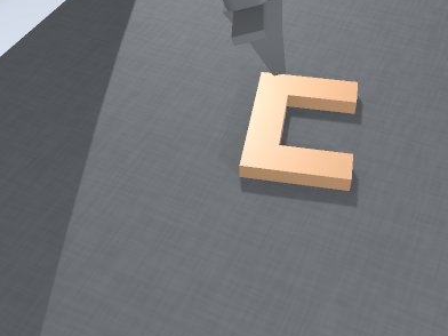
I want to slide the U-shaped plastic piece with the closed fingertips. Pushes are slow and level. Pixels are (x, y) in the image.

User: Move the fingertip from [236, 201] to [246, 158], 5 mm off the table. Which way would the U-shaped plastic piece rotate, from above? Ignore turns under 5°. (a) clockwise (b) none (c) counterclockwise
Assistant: a
